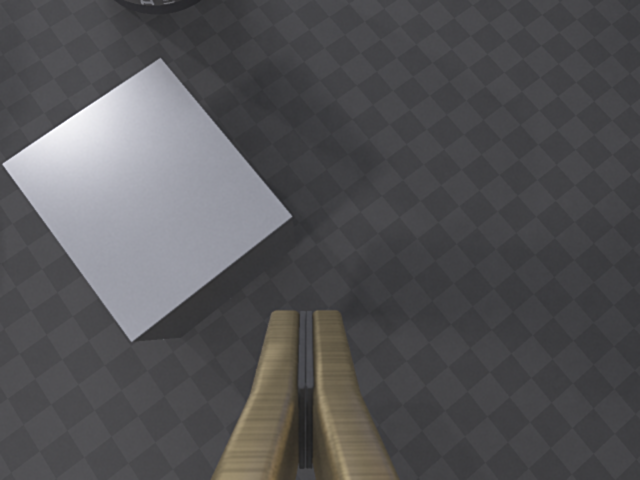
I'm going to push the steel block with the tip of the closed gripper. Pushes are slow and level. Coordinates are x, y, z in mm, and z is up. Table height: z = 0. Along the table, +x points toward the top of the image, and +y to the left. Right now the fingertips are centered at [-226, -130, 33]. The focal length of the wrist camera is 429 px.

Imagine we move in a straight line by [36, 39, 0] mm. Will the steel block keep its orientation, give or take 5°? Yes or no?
Yes

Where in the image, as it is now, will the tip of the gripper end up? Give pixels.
[170, 215]
